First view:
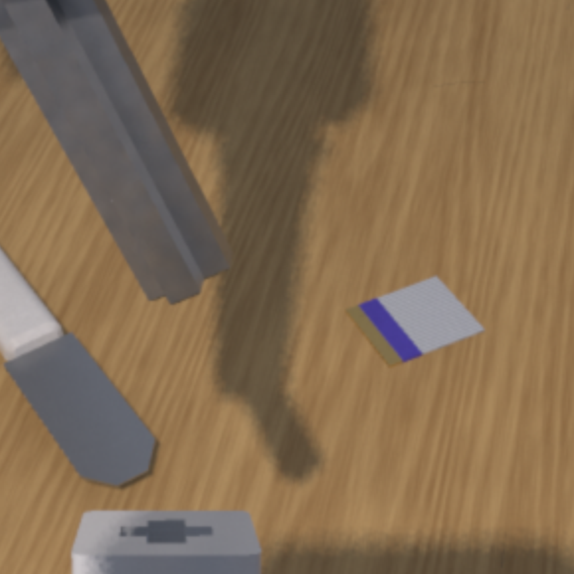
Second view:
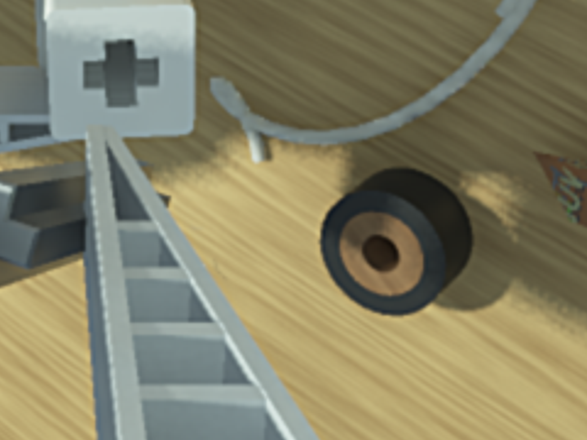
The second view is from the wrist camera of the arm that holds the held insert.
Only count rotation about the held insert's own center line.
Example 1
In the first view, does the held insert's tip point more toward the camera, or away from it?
Away

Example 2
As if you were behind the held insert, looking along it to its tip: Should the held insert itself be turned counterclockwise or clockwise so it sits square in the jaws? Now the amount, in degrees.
15.9° counterclockwise

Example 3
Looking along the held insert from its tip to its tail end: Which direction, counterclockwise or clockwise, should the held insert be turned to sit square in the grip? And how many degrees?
15.9° clockwise

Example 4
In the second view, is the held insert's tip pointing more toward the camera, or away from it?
Away

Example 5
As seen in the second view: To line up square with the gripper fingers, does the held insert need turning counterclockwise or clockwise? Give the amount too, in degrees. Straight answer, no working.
15.9° counterclockwise

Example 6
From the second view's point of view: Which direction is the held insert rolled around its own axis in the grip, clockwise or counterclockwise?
Clockwise
